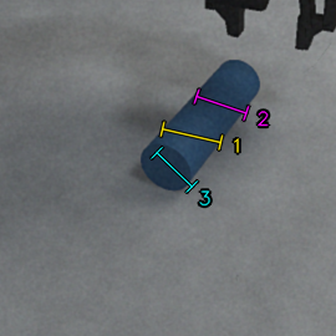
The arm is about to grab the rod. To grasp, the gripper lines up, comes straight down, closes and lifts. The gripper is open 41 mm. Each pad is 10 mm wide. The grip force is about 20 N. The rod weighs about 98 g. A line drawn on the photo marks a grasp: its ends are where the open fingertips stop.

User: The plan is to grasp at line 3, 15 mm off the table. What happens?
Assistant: A finger hits the rod on the way in.
